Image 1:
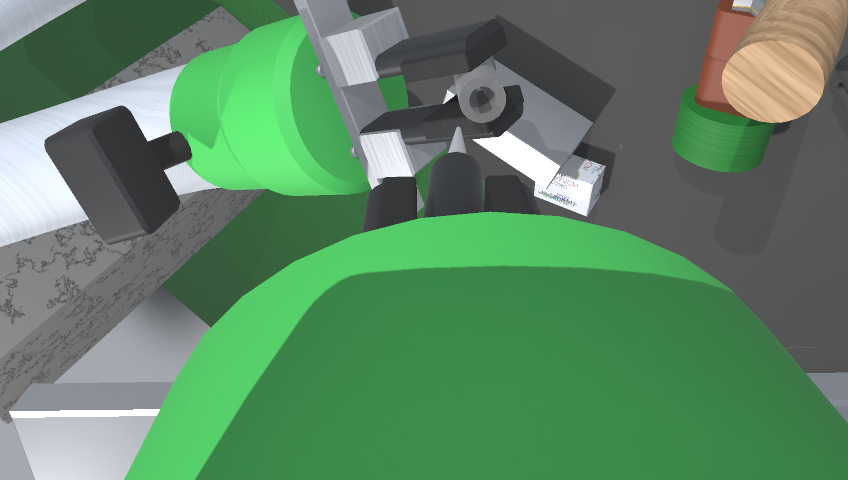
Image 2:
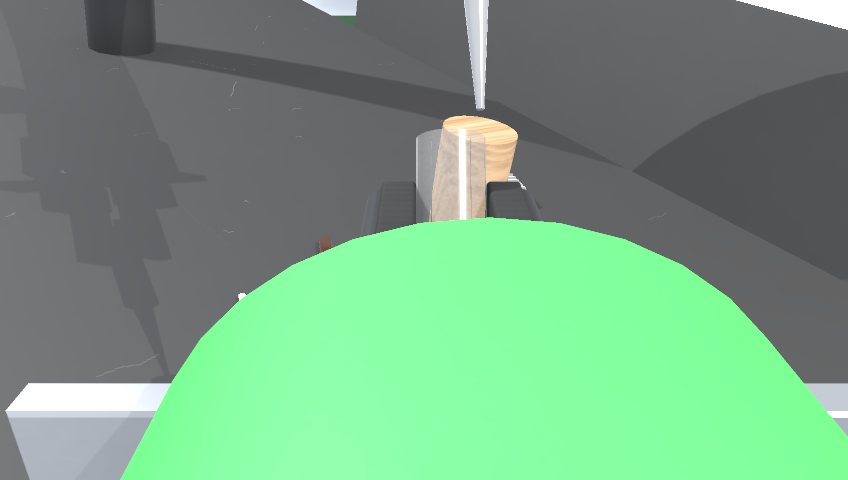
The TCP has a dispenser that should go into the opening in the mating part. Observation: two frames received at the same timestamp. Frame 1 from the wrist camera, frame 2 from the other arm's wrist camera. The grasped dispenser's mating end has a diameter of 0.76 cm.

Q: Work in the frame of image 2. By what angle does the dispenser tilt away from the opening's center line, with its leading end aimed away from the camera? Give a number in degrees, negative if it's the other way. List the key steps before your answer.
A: Leading end at [480, 109]
10 mm back along its center line: [478, 59]
If it were straight, that would be at [479, 61]
The difference has a component of 1.5 px closer to the camera
At about 2.23 px/mm, that's 1.5 / 2.23 = 0.7 mm
Its tail end leans asin(0.7 / 10) = 4° that way, so its leading end points farther from the camera
=> 4
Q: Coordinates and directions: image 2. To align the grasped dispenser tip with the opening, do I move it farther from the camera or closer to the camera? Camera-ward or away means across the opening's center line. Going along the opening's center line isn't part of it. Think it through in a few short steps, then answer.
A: Image 2: leading end at [480, 109], opening at [450, 140]
Image 1: leading end at [458, 129], opening at [482, 100]
Let g be the gap along the axis, d the offset away from image 2's camera, and s the offset to the right in image 2
s ≈ 6.0 mm
In image 2 it looks 5.8 mm out along the axis: 0.95 g - 0.32 d + 0.01 s = 5.8
In image 1 it looks -9.9 mm across the axis (right is positive): 0.99 d - 0.1 s = -9.9
Solving: g = 2.9 mm, d = -9.4 mm
=> farther
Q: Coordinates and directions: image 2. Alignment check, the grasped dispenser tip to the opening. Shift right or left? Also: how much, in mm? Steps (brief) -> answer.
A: Leading end at [480, 109], opening at [450, 140]
Gap along the axis ≈ 3.0 mm
Pushed straight in, it lands at [480, 123]
Its miss has a component of 30.1 px right
Scale that way ≈ 4.99 px/mm
Offset = 30.1 / 4.99 = 6.0 mm
=> 6.0 mm left
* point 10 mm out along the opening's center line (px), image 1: [485, 108]
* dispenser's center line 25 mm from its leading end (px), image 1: [457, 155]
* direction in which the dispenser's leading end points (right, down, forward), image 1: [0.07, -0.44, 0.90]
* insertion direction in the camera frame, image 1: [-0.01, -0.44, 0.90]
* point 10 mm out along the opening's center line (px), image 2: [450, 94]
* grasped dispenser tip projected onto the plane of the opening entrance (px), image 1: [458, 126]
